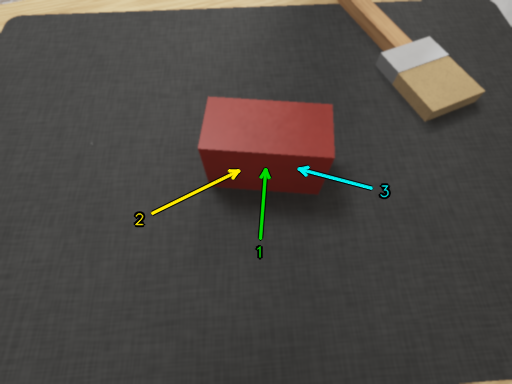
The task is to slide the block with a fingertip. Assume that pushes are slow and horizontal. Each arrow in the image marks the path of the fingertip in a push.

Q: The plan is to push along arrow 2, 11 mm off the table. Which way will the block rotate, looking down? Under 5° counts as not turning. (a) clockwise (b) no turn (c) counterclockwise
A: a
